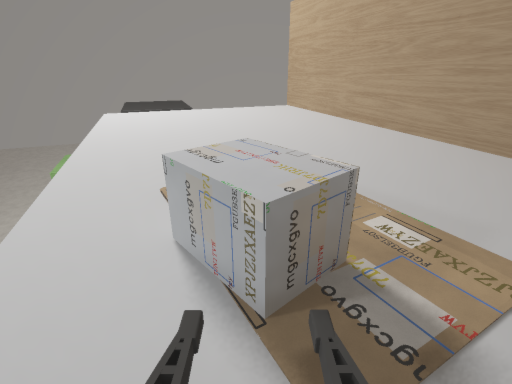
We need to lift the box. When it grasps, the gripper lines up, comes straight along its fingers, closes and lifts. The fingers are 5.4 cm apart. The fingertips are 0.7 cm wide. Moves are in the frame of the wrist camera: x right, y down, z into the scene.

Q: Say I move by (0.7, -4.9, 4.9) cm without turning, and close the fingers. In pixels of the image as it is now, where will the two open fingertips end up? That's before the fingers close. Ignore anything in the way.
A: (227, 213) and (306, 213)

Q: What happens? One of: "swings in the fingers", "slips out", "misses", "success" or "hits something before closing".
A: slips out

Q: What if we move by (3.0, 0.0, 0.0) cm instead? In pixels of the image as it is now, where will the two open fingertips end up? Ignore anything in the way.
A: (262, 316) and (367, 316)
